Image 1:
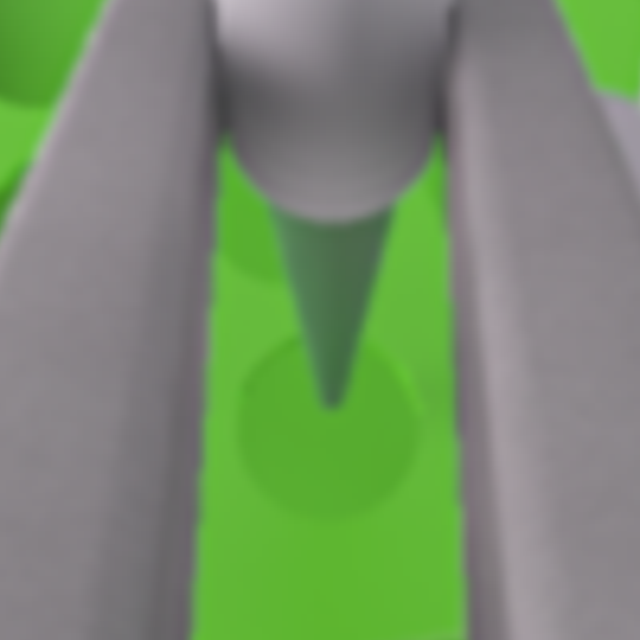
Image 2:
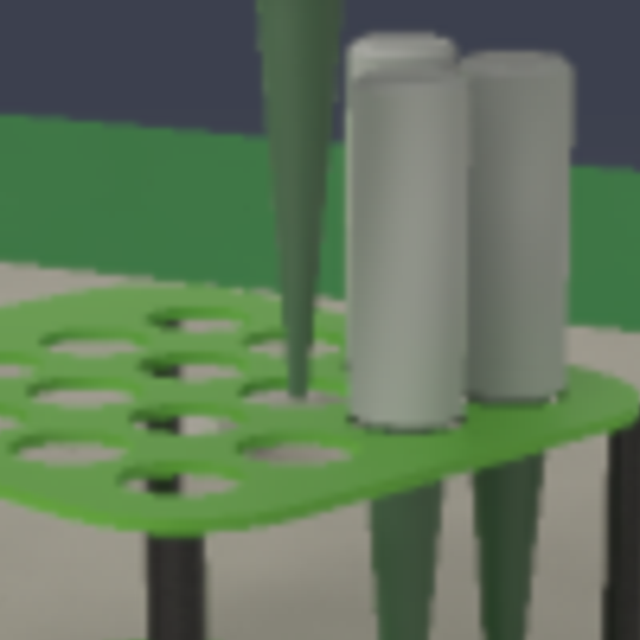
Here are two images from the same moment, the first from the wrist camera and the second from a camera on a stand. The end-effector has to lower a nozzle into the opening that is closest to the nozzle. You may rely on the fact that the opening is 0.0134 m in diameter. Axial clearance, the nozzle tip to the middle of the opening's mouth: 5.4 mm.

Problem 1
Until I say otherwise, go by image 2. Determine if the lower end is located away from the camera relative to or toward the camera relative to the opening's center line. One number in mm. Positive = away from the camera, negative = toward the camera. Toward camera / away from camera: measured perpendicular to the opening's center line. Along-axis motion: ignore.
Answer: 0.4
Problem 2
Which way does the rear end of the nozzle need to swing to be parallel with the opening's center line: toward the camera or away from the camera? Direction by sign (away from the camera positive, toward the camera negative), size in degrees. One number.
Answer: 0
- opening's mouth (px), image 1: [327, 424]
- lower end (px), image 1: [331, 395]
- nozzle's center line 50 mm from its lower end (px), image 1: [332, 107]
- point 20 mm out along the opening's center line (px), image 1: [328, 326]
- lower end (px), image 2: [298, 397]
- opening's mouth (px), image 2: [297, 447]
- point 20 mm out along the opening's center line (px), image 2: [298, 263]
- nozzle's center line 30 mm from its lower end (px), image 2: [299, 118]
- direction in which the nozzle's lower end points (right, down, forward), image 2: [-0.01, 0.97, 0.25]
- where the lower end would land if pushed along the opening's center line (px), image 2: [298, 446]
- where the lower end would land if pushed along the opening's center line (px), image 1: [331, 420]
